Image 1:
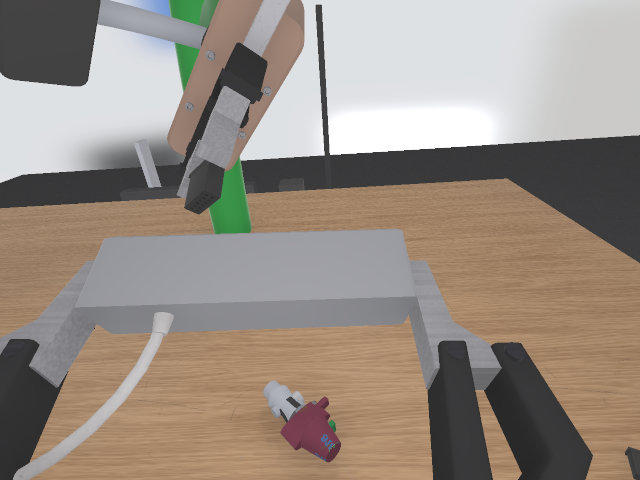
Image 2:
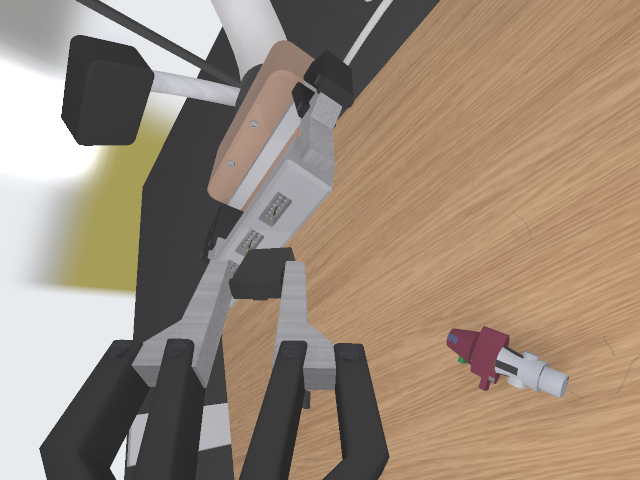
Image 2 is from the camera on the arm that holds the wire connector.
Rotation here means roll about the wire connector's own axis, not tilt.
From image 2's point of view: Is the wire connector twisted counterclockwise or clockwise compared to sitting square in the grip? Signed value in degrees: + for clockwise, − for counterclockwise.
-11

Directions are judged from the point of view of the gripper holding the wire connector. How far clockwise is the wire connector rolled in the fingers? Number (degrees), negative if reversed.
-11

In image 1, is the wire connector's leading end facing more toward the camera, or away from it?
Toward

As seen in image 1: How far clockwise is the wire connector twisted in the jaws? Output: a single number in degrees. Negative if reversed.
11

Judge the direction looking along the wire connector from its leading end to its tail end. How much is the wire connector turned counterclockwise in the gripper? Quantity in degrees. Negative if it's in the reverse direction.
-11

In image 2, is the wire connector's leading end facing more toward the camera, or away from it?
Away
